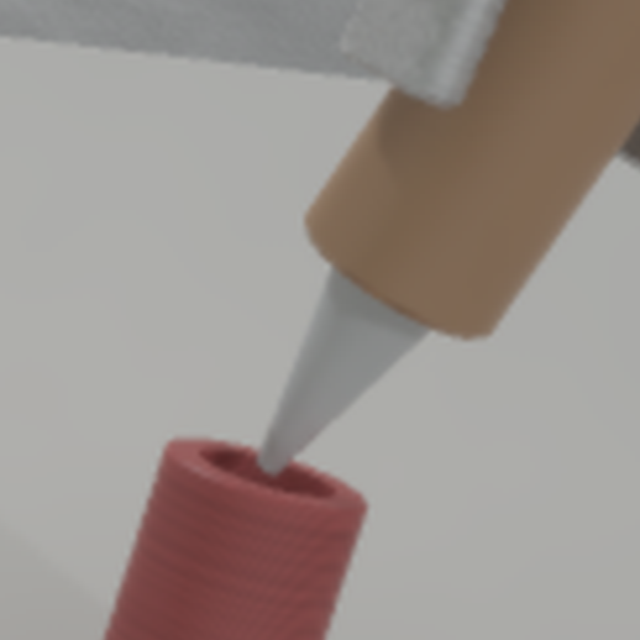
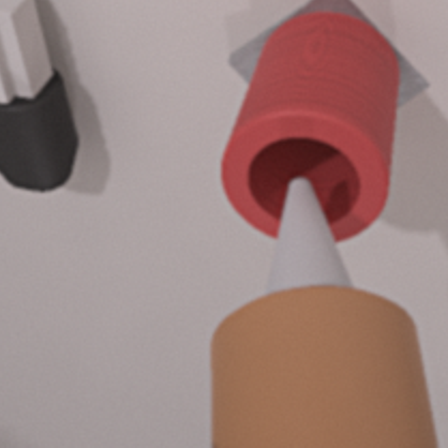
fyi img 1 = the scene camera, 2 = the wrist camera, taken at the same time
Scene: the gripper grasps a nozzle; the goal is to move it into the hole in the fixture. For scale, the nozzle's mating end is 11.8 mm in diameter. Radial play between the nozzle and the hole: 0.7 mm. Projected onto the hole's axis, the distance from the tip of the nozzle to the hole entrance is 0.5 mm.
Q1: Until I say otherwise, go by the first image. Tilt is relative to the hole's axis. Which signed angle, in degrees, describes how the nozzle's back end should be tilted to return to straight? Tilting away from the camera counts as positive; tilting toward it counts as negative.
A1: +3°

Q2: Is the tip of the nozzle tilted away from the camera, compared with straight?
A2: Yes

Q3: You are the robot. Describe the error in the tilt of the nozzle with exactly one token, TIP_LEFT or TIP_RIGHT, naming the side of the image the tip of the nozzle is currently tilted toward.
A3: TIP_LEFT

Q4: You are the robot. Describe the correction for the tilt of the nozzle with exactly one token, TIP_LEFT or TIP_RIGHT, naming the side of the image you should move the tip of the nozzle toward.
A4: TIP_RIGHT
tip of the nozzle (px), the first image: [266, 467]
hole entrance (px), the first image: [267, 472]
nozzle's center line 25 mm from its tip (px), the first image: [412, 252]
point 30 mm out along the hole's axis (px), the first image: [364, 174]
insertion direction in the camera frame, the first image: [-0.24, 0.93, 0.26]
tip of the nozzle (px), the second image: [300, 185]
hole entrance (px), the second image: [303, 183]
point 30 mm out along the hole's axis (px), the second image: [259, 369]
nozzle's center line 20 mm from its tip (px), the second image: [312, 326]
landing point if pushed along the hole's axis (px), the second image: [300, 183]
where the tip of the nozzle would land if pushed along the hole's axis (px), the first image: [264, 472]

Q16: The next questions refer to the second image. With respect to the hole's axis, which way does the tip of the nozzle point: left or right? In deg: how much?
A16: left, 13°

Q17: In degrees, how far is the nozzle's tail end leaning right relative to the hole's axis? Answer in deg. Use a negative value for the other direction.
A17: +13
